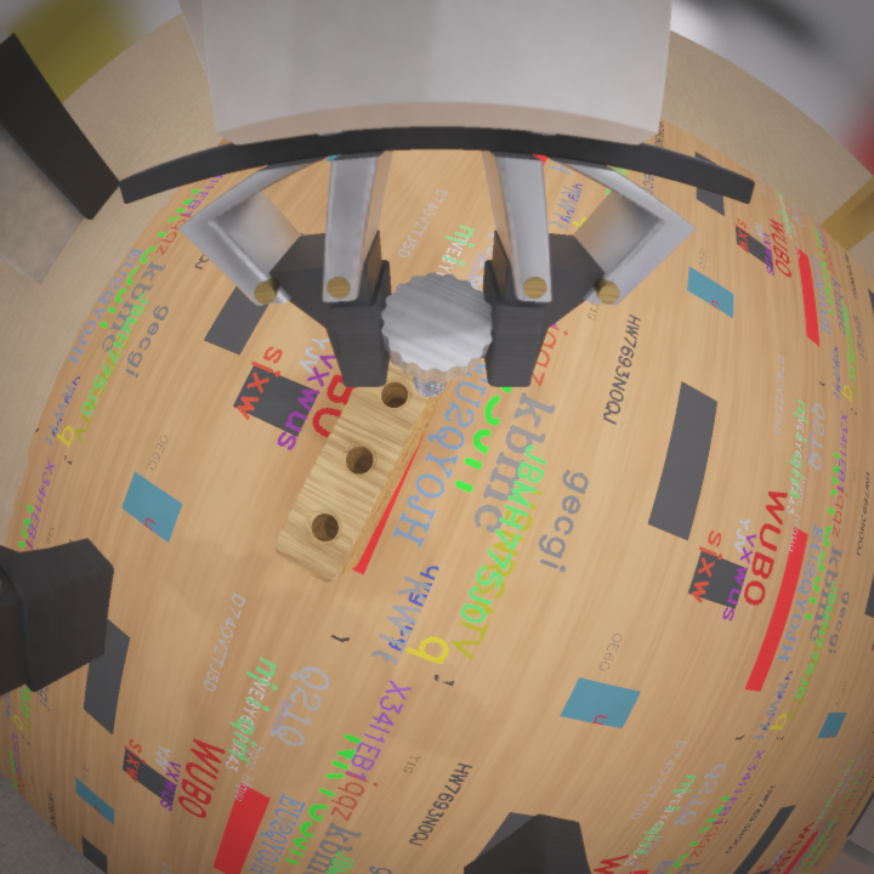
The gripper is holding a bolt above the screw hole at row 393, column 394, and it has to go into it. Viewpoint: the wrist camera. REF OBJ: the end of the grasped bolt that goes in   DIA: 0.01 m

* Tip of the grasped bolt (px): (429, 382)
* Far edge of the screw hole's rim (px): (392, 380)
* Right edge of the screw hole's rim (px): (407, 391)
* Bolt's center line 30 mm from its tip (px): (435, 338)
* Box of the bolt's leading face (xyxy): [414, 367, 445, 397]
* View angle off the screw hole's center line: 19°
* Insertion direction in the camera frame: [-0.02, 0.21, 0.98]
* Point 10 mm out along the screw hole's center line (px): (391, 385)
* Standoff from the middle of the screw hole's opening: 36 mm
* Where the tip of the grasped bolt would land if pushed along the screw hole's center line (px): (429, 413)
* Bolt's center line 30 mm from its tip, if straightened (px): (430, 338)
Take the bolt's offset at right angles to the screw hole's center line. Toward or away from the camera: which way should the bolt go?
Away from the camera
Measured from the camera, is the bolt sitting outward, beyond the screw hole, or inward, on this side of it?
Inward
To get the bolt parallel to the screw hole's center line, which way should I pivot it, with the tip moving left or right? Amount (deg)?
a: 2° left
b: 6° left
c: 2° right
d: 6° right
c
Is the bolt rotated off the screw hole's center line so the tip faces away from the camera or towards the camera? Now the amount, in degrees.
0°
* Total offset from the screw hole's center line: 16 mm
